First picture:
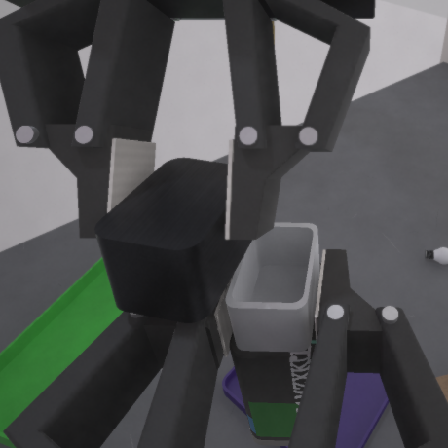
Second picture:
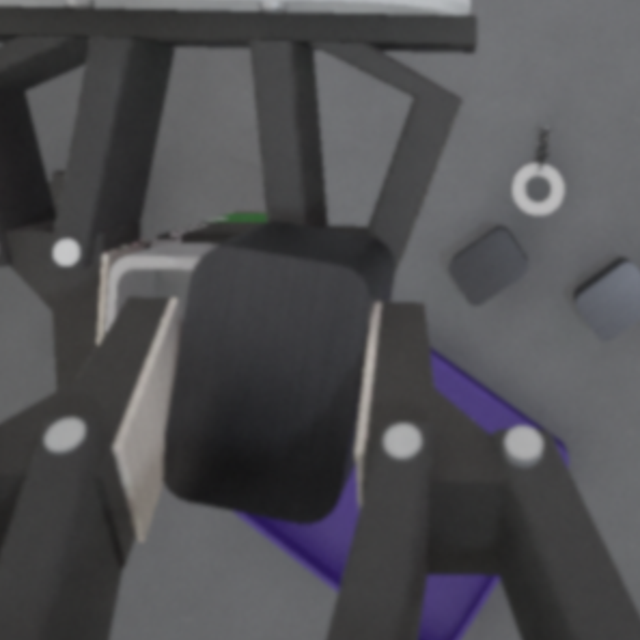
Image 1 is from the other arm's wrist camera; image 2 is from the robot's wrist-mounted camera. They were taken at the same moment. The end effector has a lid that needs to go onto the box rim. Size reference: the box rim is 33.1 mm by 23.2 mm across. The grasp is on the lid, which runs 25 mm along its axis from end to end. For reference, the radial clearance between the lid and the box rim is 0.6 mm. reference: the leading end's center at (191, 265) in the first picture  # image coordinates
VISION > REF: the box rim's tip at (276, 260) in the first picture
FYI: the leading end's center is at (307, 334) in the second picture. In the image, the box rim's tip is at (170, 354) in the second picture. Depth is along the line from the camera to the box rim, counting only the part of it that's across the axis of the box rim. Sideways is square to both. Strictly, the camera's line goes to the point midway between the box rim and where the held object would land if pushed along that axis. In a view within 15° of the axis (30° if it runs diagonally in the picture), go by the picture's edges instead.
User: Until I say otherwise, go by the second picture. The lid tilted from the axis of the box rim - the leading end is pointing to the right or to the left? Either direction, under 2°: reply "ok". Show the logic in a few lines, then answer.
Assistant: Leading end at (307, 334)
20 mm back along its center line: (275, 372)
If it were straight, that would be at (283, 363)
The difference has a component of 8.2 px to the left
At about 6.65 px/mm, that's 8.2 / 6.65 = 1.2 mm
Its rear end leans asin(1.2 / 20) = 3° that way, so its leading end points to the right
So: right
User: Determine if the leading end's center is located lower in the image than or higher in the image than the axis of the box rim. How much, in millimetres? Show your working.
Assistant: Leading end at (307, 334), box rim at (170, 354)
Gap along the axis ≈ 2.2 mm
Pushed straight on, it lands at (309, 332)
Its miss has a component of 22.3 px toward the top of the picture
Scale that way ≈ 5.93 px/mm
Offset = 22.3 / 5.93 = 3.8 mm
So: higher, 3.8 mm
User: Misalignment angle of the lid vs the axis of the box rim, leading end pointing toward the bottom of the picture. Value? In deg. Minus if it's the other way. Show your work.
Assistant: Leading end at (307, 334)
20 mm back along its center line: (275, 372)
If it were straight, that would be at (283, 363)
The difference has a component of 8.6 px toward the bottom of the picture
At about 6.93 px/mm, that's 8.6 / 6.93 = 1.2 mm
Its rear end leans asin(1.2 / 20) = 3° that way, so its leading end points toward the top of the picture
So: -3
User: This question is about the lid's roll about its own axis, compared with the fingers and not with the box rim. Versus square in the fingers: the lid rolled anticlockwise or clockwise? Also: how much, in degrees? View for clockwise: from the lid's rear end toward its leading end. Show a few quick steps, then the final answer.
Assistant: Across its leading end, its midline runs from (232, 321) to (383, 348)
Square in the fingers, that would run from (231, 331) to (384, 338)
So it's rolled about 8° clockwise
So: clockwise, 8°
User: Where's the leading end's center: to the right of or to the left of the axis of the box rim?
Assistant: right
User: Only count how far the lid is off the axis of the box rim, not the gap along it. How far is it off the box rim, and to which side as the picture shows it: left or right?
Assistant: 24.3 mm to the right
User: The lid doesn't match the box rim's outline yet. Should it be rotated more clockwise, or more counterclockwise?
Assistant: It should be rotated more counterclockwise.
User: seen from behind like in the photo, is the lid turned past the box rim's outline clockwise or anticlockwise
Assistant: clockwise
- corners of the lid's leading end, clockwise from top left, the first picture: (182, 218), (258, 231), (203, 327), (106, 308)
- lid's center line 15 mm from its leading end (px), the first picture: (185, 225)
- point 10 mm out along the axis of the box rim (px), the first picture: (273, 237)
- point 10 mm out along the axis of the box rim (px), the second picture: (149, 368)
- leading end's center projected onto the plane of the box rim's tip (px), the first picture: (193, 270)
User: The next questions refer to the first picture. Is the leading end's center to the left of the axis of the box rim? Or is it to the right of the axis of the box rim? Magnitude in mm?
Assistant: left, 23.8 mm
